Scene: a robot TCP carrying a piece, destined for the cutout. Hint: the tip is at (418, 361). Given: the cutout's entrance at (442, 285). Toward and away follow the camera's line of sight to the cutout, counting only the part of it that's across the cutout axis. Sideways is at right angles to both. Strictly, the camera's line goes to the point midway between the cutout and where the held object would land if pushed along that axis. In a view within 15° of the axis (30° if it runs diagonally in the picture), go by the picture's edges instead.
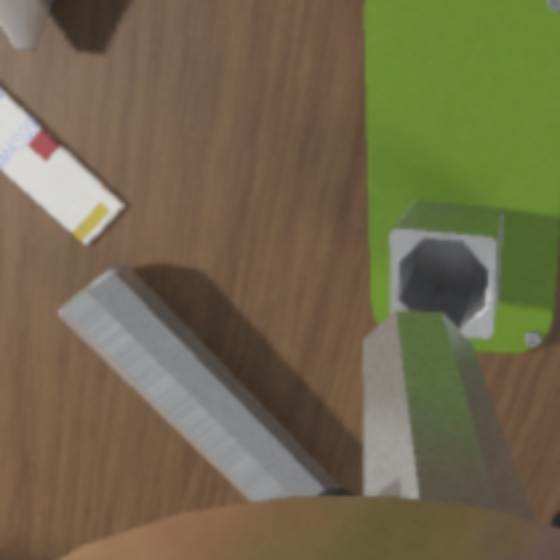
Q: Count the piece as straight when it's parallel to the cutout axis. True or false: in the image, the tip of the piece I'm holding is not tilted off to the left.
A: False

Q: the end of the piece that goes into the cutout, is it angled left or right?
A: left

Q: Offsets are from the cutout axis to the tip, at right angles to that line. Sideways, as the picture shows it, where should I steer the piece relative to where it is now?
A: Further left

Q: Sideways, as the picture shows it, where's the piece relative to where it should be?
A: Too far right

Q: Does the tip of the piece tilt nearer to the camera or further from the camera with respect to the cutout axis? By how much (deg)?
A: Further, 5°

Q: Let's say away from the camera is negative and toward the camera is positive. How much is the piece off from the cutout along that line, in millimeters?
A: -2.3 mm

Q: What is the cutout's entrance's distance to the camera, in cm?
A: 22.1 cm

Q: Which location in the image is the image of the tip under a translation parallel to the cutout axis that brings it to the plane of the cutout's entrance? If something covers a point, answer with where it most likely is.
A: (443, 295)

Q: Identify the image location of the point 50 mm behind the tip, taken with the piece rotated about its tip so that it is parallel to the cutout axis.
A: (373, 479)
